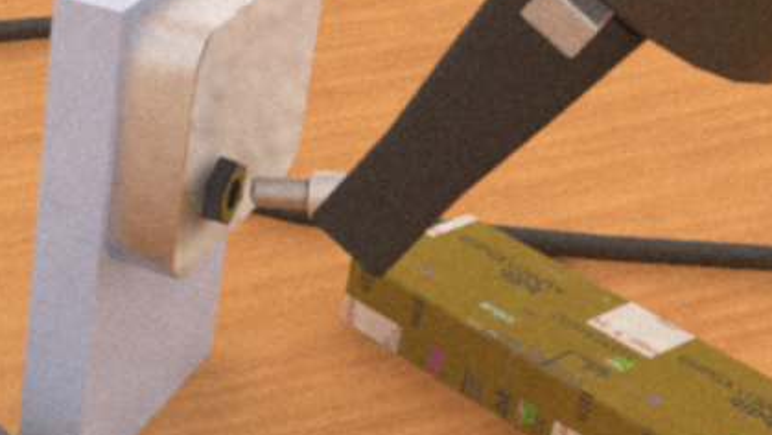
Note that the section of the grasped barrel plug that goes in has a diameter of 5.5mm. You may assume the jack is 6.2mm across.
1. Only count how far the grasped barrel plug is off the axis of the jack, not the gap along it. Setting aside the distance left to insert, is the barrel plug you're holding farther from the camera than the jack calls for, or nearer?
Farther

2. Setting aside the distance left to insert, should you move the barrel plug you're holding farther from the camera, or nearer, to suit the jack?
Nearer

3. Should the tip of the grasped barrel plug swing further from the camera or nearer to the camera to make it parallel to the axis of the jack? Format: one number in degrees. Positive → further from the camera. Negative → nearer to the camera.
5

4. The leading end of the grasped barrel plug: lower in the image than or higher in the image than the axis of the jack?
Higher

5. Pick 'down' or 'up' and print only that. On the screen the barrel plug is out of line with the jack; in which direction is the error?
up

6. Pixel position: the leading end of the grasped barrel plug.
(252, 190)

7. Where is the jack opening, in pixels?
(233, 193)

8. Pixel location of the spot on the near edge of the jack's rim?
(228, 192)

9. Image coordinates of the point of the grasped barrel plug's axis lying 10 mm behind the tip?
(306, 194)

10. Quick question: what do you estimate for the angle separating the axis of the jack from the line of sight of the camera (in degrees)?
73

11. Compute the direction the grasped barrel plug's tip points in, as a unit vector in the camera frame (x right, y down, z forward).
[-0.95, -0.08, 0.31]

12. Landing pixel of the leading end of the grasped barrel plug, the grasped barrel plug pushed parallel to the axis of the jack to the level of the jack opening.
(239, 187)

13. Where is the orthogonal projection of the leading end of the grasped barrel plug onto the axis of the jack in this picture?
(246, 197)
